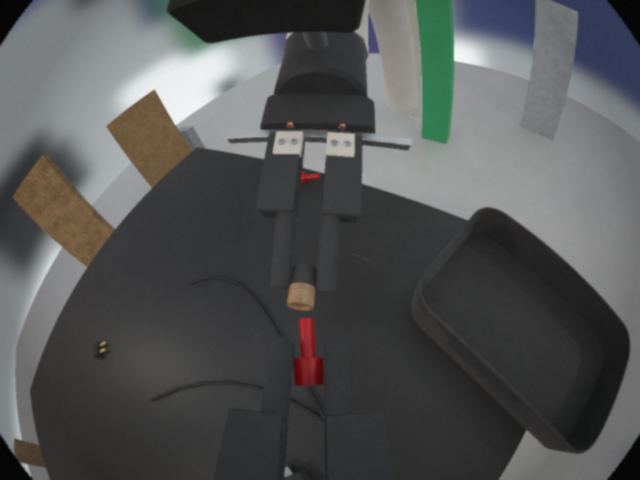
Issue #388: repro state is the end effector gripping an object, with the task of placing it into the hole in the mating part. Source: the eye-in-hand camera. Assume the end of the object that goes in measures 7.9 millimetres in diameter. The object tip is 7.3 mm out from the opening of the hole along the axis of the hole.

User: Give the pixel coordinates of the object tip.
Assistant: (306, 319)

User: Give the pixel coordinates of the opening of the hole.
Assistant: (300, 306)

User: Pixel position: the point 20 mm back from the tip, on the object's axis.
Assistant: (308, 355)

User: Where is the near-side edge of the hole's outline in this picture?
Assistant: (300, 304)

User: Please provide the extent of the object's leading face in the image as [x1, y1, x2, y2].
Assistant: [299, 317, 313, 321]

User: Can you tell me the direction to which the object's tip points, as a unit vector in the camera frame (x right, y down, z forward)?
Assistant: [-0.06, -0.83, 0.55]

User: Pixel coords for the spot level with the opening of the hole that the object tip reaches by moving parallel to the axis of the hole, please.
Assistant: (307, 307)

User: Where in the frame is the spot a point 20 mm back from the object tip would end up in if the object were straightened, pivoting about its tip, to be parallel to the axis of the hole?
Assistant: (302, 355)

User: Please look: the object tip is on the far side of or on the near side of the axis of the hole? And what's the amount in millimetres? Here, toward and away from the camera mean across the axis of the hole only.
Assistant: near side, 0.6 mm

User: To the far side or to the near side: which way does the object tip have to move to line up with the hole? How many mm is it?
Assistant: far side, 0.6 mm
